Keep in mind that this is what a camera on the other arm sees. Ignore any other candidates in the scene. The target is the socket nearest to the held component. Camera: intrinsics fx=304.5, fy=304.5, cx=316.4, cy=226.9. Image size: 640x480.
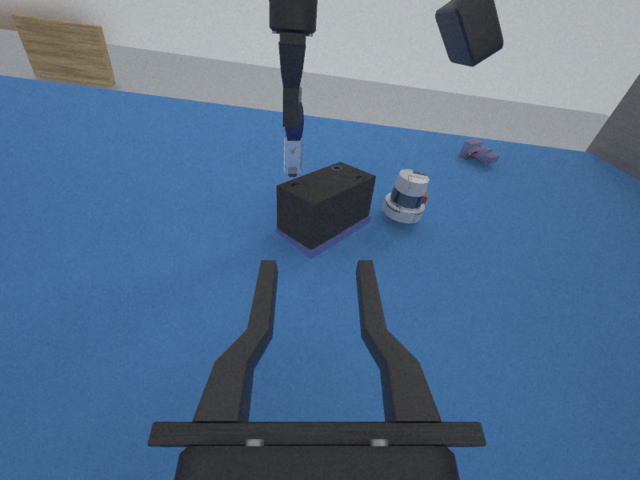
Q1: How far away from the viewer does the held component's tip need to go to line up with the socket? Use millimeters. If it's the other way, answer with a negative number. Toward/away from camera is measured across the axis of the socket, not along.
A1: -0.8
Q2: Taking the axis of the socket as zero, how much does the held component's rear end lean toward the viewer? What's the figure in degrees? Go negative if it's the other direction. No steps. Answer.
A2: -1
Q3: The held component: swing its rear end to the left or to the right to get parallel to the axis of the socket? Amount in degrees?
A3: 0 degrees
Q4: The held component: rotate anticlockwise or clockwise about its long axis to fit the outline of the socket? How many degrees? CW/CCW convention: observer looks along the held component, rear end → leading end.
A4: Hard to tell from this view: somewhere between 11 degrees anticlockwise and 63 degrees anticlockwise. I'd look again from closer, or from another side.
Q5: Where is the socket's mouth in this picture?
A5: (294, 184)
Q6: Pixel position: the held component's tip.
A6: (292, 176)
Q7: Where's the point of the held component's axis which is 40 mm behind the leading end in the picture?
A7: (293, 131)
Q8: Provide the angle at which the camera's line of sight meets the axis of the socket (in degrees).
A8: 64 degrees
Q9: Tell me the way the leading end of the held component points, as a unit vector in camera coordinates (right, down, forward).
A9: [-0.07, 0.84, 0.54]
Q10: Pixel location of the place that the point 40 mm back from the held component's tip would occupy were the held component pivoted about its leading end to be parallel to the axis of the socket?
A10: (293, 131)
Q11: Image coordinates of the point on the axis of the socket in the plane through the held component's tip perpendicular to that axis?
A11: (294, 177)
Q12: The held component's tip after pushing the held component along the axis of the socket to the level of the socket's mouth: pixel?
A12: (292, 184)
